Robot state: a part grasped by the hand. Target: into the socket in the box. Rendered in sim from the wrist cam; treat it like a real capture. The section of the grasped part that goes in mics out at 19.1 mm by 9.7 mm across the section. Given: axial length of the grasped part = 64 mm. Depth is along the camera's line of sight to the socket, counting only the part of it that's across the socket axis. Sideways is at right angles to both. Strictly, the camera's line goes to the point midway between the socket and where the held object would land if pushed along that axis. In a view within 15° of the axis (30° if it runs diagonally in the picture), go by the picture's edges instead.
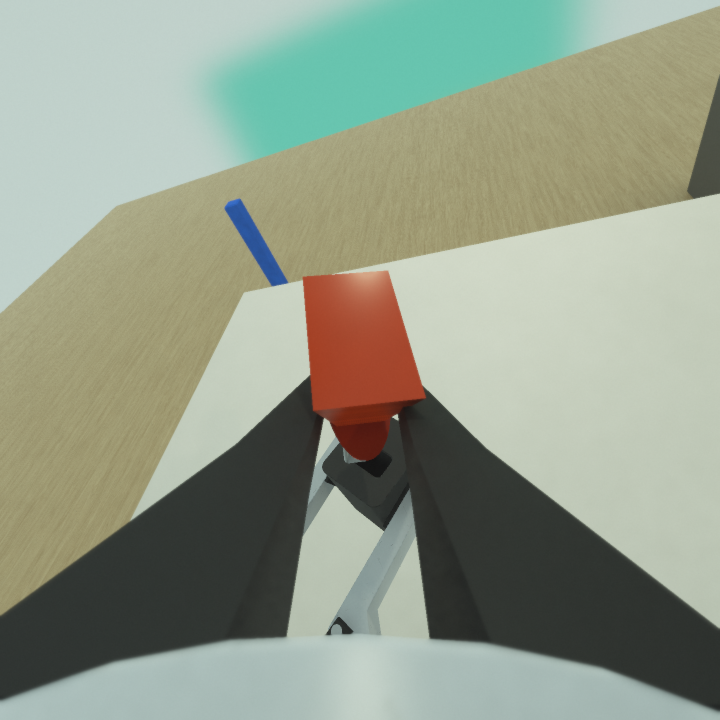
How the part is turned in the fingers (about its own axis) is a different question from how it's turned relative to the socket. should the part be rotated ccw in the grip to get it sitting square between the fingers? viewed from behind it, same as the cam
no

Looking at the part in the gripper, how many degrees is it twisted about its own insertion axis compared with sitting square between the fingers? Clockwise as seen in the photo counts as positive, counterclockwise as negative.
-9°

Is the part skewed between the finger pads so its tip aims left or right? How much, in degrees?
1° left

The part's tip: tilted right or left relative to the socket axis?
Left

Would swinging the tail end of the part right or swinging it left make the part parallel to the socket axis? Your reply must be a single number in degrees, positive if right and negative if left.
-15

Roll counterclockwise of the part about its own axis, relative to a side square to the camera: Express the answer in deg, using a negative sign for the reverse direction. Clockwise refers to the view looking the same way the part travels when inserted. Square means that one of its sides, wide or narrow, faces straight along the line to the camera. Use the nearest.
9

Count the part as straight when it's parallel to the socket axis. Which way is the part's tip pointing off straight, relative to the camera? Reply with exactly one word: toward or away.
away

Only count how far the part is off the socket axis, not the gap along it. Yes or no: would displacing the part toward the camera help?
Yes

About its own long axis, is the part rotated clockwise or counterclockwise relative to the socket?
Clockwise

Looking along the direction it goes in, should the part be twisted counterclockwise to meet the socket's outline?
Yes.
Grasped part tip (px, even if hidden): (354, 440)
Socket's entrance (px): (367, 456)
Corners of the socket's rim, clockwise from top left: (357, 435), (393, 458), (378, 478), (342, 454)
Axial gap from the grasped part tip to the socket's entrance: 9.9 mm
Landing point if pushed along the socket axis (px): (361, 452)
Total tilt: 18°
